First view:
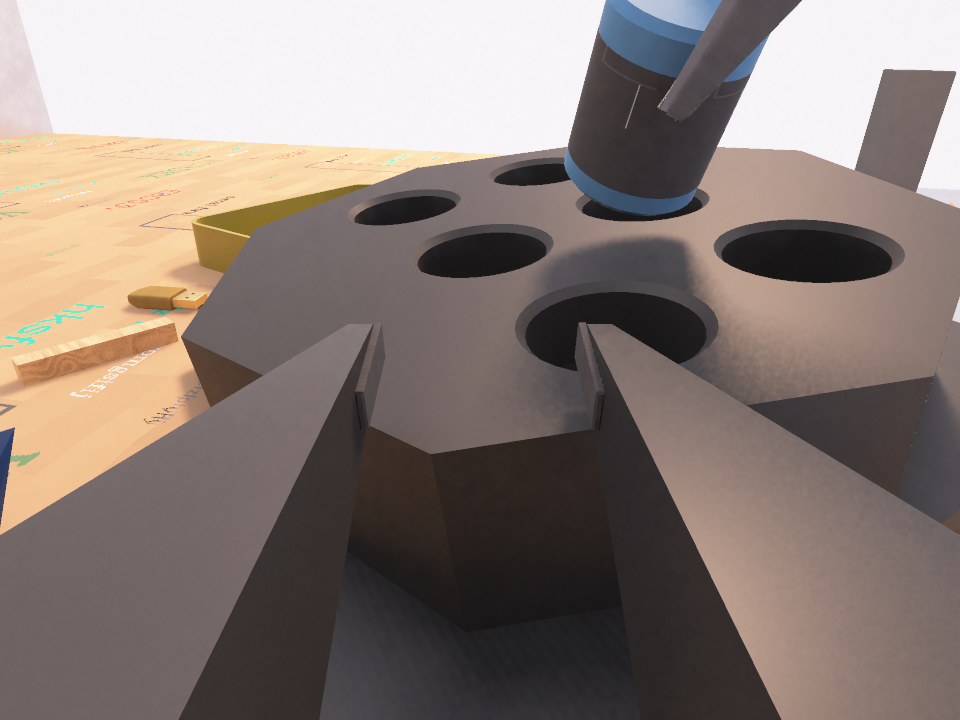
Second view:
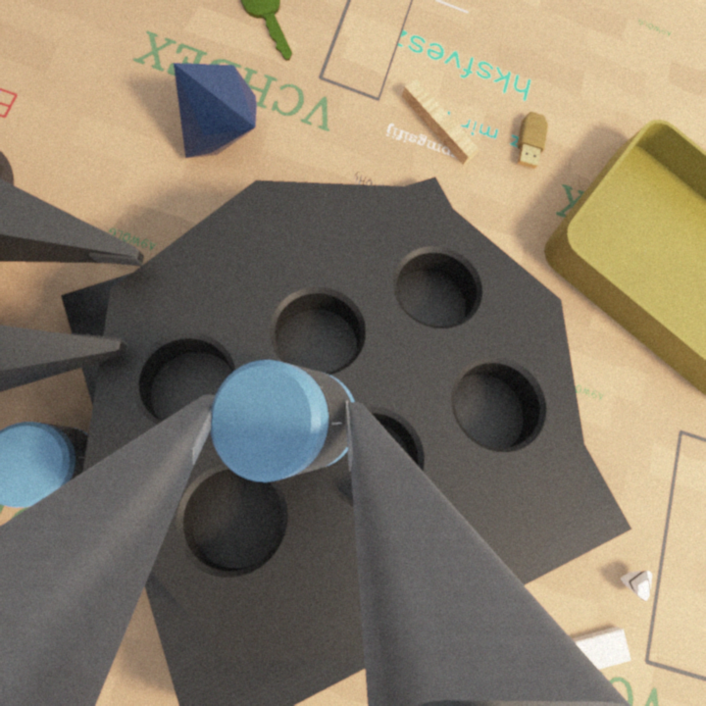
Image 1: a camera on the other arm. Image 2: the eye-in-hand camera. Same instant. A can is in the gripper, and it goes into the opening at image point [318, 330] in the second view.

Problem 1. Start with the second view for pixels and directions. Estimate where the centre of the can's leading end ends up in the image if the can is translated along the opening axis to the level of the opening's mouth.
(312, 426)
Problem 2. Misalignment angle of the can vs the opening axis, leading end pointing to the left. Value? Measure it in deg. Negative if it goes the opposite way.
-20
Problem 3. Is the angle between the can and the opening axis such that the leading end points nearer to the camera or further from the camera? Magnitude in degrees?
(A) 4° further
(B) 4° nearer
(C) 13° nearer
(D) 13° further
D
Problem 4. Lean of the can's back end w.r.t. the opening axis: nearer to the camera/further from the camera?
Nearer
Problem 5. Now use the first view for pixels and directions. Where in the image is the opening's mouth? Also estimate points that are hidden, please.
(480, 248)
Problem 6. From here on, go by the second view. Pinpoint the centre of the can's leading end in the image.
(313, 419)
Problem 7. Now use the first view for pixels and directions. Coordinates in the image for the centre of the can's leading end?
(627, 179)
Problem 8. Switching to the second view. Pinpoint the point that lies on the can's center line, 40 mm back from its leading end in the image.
(266, 419)
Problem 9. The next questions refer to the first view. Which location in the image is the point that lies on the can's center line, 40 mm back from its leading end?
(684, 20)
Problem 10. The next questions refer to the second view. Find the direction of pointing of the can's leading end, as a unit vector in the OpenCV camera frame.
[0.27, 0.12, 0.96]
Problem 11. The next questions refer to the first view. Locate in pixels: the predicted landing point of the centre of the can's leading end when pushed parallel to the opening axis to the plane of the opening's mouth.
(626, 229)
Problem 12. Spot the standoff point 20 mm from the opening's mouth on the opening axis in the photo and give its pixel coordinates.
(472, 176)
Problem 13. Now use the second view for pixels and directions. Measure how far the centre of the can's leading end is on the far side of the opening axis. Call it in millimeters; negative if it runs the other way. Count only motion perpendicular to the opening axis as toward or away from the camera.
-41.0
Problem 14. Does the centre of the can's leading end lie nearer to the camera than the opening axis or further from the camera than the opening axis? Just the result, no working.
Nearer
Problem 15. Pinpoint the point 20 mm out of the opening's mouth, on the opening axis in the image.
(319, 311)
